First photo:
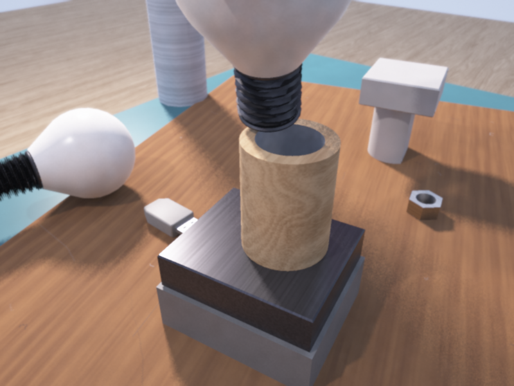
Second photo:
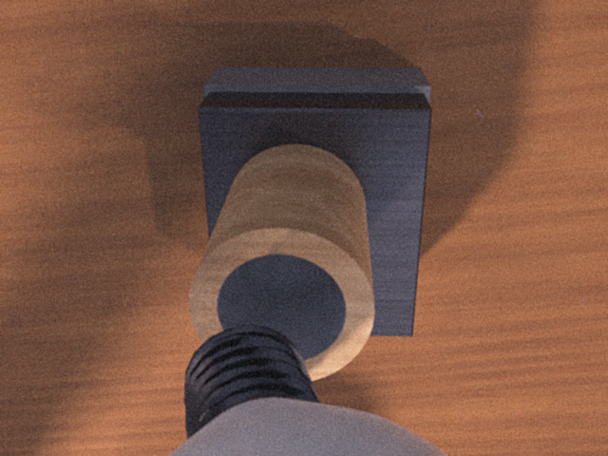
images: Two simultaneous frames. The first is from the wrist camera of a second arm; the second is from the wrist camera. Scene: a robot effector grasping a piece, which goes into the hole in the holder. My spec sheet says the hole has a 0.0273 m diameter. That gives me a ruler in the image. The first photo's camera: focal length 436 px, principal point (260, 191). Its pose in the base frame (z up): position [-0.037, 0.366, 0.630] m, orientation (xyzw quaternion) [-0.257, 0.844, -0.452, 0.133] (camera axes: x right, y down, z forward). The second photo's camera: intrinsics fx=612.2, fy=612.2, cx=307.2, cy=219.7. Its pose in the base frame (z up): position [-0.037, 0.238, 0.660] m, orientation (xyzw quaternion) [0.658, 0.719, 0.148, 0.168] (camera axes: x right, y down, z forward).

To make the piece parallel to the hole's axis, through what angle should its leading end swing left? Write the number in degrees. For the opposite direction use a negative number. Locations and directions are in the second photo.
-14

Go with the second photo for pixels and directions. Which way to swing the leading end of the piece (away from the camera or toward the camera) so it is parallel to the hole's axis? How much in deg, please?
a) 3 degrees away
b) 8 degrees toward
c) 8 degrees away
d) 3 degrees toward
b

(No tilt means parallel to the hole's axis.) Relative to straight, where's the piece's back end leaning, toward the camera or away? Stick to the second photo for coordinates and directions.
It's leaning toward the camera.

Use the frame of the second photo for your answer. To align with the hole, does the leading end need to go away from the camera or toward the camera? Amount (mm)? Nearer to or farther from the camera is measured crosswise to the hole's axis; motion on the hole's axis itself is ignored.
Toward, 14.3 mm

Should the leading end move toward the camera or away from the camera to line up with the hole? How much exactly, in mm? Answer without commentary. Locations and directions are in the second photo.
Toward, 14.3 mm

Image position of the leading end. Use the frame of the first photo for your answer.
(269, 112)

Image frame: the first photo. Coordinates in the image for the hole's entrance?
(289, 138)

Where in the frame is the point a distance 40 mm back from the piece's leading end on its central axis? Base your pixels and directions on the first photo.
(266, 19)

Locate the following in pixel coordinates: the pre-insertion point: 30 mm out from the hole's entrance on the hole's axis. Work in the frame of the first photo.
(293, 61)

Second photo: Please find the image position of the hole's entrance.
(281, 311)

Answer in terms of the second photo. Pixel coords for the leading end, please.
(244, 375)

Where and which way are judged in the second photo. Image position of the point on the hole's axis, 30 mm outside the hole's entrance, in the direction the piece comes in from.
(265, 413)

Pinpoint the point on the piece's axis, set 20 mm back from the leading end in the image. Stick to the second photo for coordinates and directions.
(258, 438)

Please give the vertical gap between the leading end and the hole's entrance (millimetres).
5.1 mm

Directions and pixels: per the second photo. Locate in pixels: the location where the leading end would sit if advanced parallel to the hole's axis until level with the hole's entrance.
(247, 360)

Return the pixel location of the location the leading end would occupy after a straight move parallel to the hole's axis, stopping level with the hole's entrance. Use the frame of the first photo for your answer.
(269, 124)

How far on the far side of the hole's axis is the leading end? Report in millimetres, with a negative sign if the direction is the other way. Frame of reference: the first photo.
12.7

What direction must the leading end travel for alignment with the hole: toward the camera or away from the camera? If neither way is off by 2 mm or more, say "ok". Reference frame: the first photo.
Toward

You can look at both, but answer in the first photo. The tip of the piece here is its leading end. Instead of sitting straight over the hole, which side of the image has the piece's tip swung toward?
Right

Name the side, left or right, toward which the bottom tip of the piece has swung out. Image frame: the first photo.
right

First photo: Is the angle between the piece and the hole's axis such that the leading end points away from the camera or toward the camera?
Away
